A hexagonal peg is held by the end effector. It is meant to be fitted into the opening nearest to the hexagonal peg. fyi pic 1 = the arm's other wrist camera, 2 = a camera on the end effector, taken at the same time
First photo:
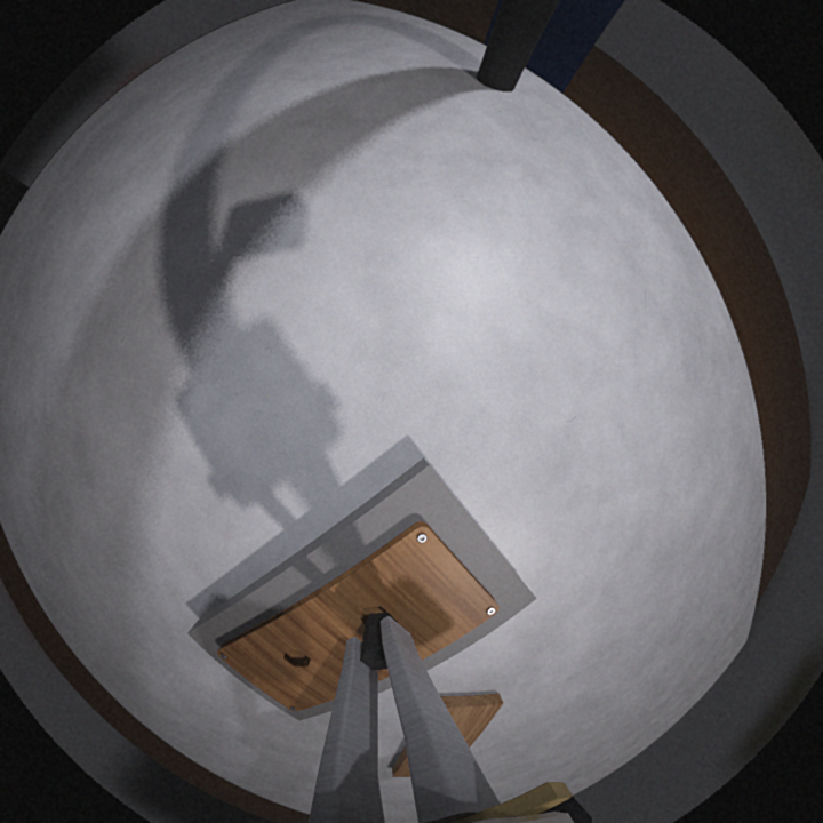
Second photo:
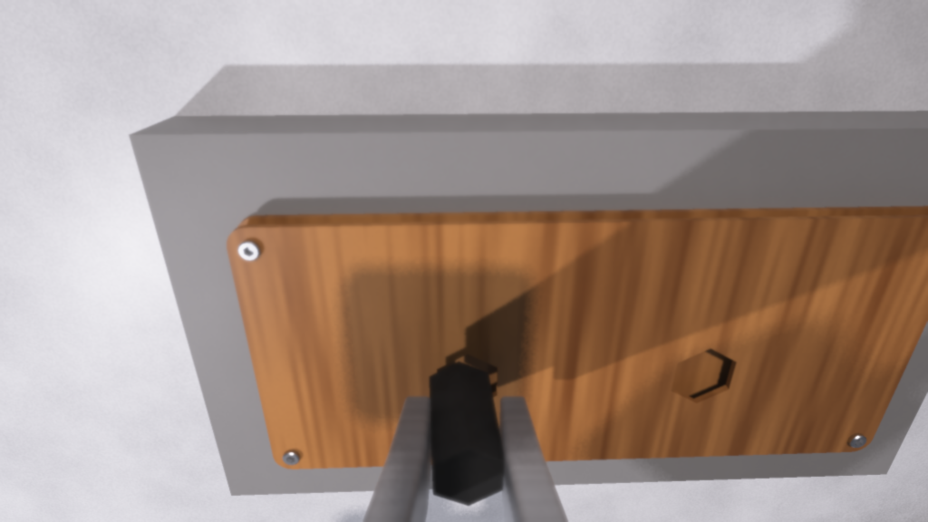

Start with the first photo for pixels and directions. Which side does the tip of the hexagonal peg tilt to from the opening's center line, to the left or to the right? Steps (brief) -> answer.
Tip at [381, 622]
20 mm back along its center line: [379, 647]
If it were straight, that would be at [381, 647]
The difference has a component of 2.0 px to the left
At about 2.05 px/mm, that's 2.0 / 2.05 = 1.0 mm
Its rear end leans asin(1.0 / 20) = 3° that way, so its tip points to the right
=> Right
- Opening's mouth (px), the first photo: [375, 618]
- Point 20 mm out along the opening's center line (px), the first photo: [375, 641]
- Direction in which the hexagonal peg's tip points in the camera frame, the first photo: [-0.05, -0.03, 1.00]
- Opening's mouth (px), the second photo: [467, 382]
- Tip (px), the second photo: [458, 387]
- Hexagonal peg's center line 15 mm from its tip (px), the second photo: [463, 429]
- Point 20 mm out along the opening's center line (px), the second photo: [471, 436]
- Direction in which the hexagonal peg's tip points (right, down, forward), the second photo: [-0.08, -0.46, 0.89]
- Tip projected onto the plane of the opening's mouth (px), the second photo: [458, 377]
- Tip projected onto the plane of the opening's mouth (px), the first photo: [381, 618]
